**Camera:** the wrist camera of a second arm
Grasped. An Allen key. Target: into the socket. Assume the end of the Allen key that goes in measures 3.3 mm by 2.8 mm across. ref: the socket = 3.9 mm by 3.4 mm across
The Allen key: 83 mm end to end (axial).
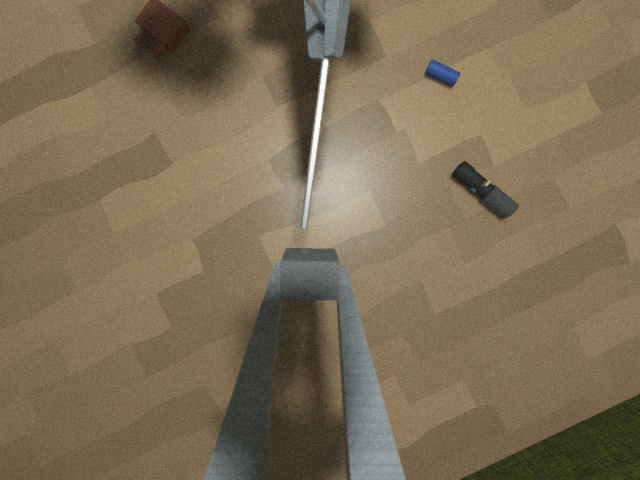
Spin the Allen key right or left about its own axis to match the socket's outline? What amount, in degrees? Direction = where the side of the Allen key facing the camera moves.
Unclear from this view: probably between 22 degrees left and 41 degrees right. A closer look or another angle would help.
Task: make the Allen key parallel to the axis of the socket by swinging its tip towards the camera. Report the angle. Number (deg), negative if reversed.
-2
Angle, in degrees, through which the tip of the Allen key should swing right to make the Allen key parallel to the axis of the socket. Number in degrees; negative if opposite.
6
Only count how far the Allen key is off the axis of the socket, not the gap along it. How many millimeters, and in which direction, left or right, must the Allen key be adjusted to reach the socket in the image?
0.7 mm, right
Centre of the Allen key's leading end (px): [303, 228]
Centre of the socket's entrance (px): [305, 251]
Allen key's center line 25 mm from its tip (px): [311, 171]
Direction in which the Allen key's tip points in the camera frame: [-0.14, 0.98, 0.14]
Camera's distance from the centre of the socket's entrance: 14.5 cm
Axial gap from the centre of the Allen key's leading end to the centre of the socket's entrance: 10.8 mm
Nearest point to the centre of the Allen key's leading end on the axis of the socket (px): [305, 228]
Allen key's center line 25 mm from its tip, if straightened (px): [304, 170]
